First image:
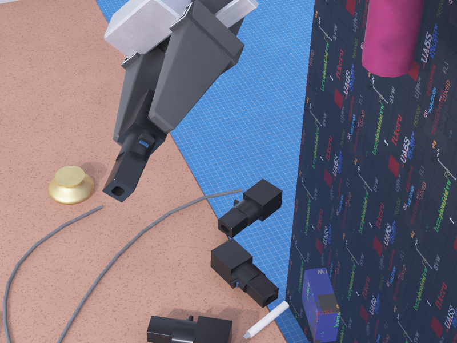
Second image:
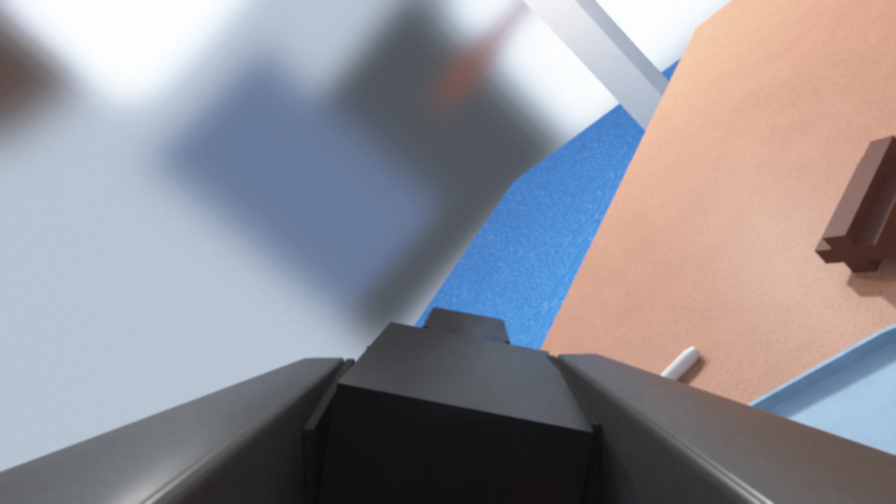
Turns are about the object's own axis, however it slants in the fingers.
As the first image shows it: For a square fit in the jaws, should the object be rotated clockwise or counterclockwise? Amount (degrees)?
Clockwise, 11°
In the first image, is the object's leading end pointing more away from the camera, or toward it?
Toward
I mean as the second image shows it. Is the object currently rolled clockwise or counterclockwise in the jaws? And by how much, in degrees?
Clockwise, 11°
